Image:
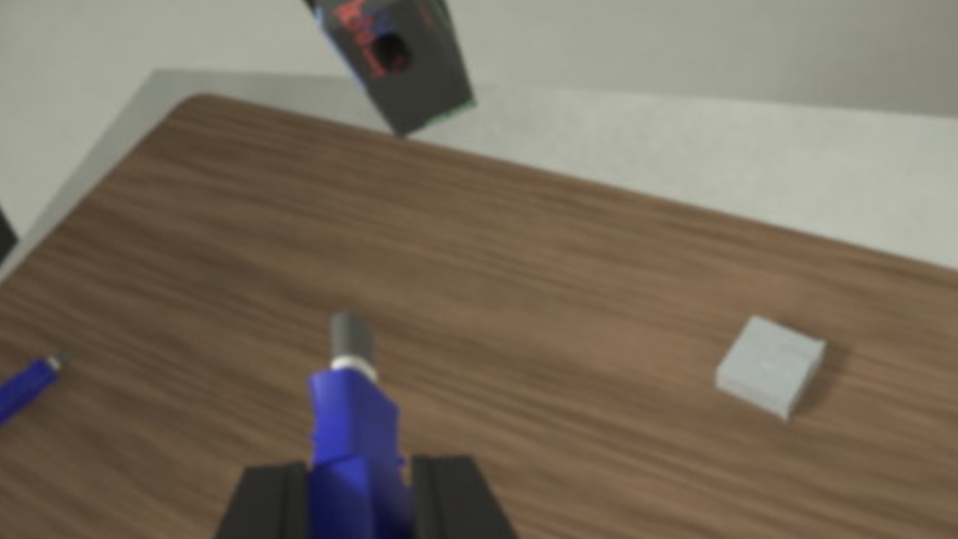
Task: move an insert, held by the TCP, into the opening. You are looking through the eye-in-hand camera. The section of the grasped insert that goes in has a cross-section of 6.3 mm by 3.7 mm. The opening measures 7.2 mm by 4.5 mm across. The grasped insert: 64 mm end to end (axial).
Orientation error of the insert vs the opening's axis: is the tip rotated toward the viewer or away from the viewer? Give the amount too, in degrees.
toward, 1.4 degrees

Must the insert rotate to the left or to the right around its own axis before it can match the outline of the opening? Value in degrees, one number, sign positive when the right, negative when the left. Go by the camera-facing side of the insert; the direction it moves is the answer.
1.6

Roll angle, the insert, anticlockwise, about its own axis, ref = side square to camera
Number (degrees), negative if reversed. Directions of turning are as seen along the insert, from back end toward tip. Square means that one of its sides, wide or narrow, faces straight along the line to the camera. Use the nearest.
26.8

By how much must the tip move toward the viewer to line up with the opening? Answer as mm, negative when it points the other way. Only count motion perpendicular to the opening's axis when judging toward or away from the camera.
14.9

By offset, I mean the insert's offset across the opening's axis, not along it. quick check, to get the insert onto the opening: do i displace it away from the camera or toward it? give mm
toward the camera, 14.9 mm

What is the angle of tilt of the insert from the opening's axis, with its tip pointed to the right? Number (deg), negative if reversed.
3.9
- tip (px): (352, 324)
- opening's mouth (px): (392, 53)
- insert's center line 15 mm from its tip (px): (358, 436)
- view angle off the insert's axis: 56.5 degrees
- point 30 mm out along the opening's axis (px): (429, 232)
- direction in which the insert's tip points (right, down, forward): [-0.05, -0.75, 0.66]

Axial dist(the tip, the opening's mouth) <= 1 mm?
no
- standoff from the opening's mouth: 29.7 mm
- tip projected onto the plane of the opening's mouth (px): (328, 147)
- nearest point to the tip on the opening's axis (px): (429, 230)
